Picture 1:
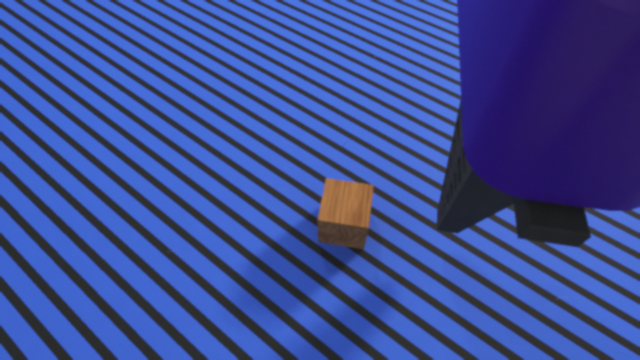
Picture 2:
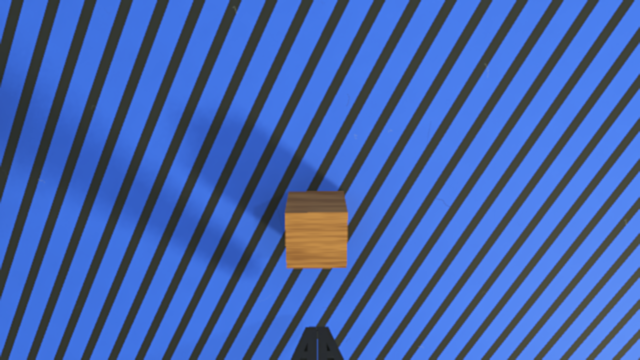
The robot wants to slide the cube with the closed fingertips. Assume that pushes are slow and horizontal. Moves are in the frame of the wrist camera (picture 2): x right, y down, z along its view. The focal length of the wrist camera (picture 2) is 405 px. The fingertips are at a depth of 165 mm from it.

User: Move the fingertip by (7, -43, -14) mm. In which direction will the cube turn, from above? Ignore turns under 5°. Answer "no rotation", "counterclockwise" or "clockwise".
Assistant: counterclockwise
